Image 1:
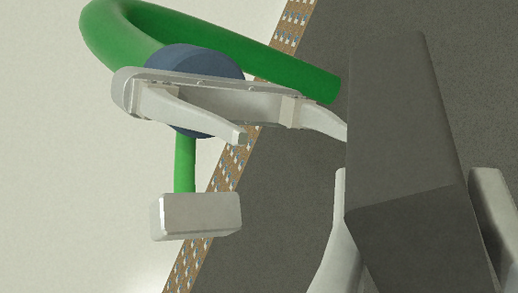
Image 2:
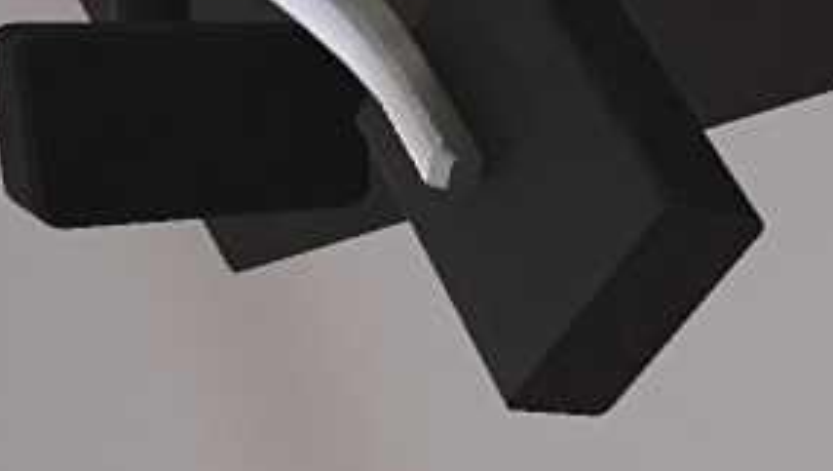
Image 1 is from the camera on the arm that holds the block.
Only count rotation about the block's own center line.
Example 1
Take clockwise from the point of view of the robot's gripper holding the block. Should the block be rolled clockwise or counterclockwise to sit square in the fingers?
clockwise

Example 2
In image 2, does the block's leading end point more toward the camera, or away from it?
toward
